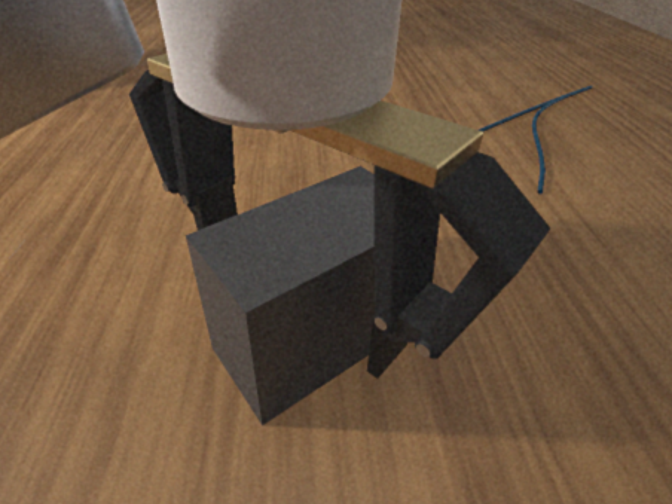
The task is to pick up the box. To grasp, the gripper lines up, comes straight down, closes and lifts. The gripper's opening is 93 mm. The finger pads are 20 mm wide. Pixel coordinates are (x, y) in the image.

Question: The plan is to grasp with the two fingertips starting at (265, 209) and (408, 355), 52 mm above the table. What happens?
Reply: It's held firmly, and lifts cleanly.
